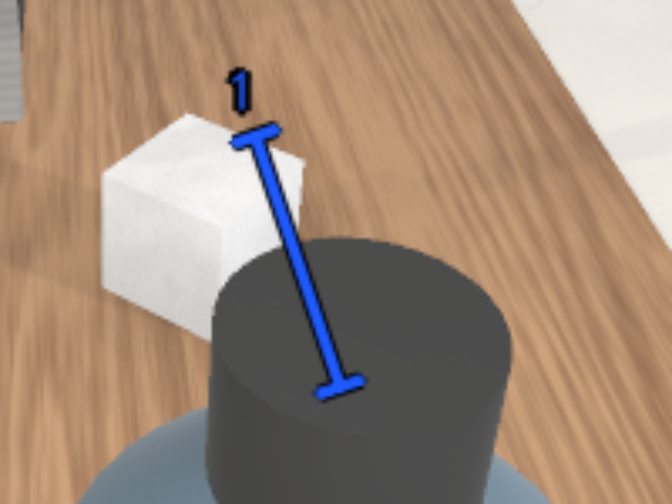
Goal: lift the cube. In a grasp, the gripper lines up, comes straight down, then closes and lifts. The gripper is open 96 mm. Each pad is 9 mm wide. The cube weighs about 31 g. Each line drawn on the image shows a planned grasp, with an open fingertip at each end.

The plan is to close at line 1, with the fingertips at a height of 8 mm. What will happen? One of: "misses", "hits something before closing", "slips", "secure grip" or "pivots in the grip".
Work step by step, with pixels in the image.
Open fingertips: [255, 136] and [340, 386]
Way in: clear.
The fingers overlap it by 24 mm from their tips.
They meet a corner or a slope.
That's too steep for friction to hold.
Answer: slips
